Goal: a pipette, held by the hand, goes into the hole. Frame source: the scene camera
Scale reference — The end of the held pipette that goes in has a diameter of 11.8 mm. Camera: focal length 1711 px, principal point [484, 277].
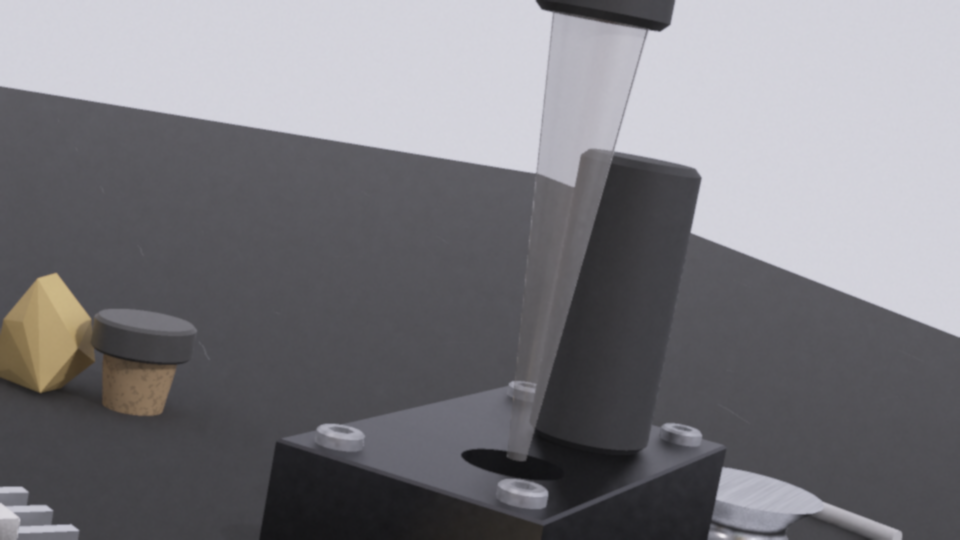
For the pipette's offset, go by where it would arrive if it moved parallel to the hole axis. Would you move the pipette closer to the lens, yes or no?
No
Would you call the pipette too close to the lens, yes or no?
Yes
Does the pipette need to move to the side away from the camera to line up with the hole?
Yes
